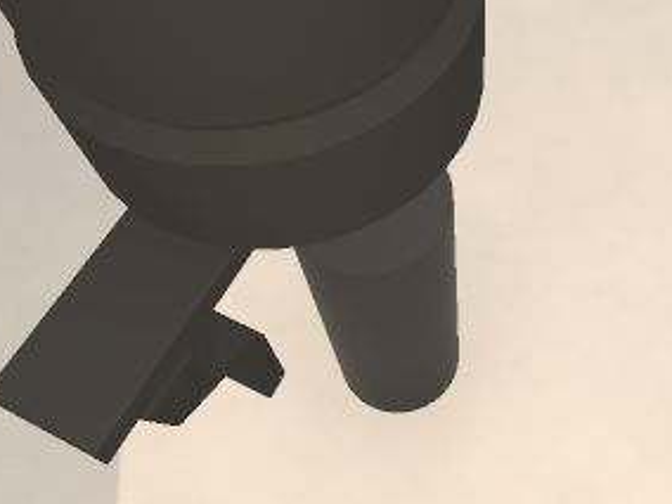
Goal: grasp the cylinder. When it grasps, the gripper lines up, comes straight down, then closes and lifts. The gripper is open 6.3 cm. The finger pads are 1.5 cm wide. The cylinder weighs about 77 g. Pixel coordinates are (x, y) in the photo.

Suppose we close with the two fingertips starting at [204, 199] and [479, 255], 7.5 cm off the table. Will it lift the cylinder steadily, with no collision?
Yes
